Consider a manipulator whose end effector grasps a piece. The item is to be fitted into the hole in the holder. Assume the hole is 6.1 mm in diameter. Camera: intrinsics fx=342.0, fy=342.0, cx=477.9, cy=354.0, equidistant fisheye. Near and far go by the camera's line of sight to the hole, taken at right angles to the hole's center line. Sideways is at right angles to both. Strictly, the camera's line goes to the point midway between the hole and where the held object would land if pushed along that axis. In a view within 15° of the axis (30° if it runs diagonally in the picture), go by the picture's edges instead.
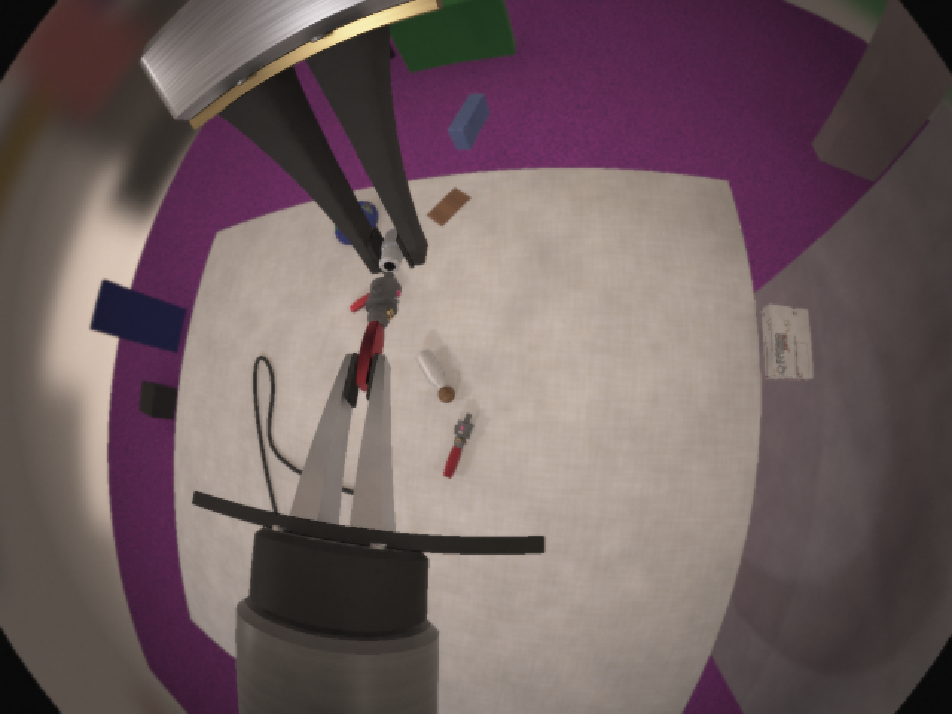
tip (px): (389, 275)
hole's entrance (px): (389, 266)
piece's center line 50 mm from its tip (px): (369, 361)
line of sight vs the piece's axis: 46.3 degrees
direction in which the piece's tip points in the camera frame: [0.02, -0.85, 0.53]
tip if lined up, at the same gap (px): (387, 272)
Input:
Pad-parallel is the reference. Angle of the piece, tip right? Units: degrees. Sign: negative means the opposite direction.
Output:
0.0
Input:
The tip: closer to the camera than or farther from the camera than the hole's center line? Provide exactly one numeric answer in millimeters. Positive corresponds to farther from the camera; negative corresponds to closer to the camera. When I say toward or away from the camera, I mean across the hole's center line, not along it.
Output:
1.3
